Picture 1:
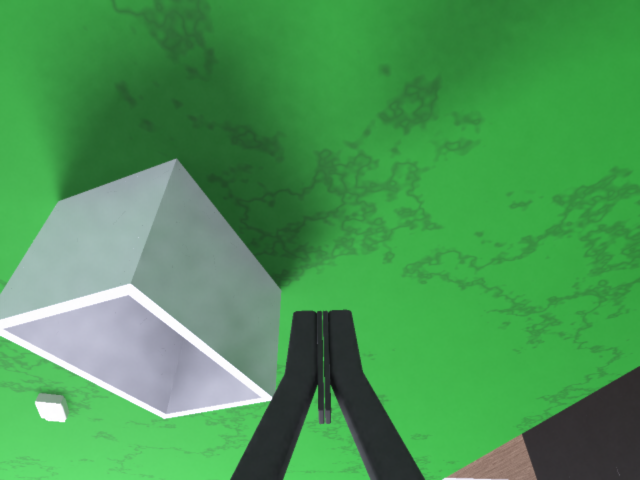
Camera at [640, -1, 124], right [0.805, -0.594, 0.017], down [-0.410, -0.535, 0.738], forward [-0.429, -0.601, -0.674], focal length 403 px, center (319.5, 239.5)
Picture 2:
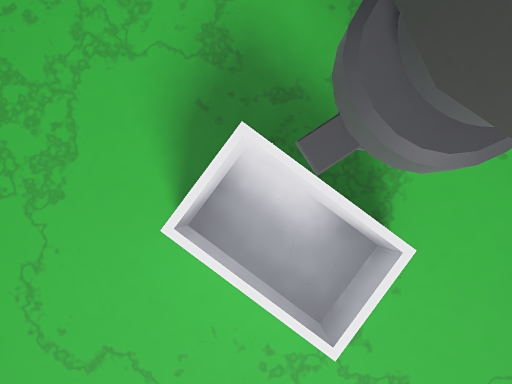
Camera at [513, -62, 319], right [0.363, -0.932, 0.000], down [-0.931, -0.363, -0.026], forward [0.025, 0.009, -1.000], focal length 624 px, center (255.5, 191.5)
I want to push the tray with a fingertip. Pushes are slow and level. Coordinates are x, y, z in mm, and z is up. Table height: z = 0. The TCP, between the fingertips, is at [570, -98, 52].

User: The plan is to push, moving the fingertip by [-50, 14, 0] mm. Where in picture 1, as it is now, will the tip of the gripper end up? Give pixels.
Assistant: [190, 347]

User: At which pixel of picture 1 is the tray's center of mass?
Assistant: [172, 294]

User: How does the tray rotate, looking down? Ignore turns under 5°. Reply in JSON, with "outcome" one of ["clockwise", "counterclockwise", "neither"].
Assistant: {"outcome": "neither"}
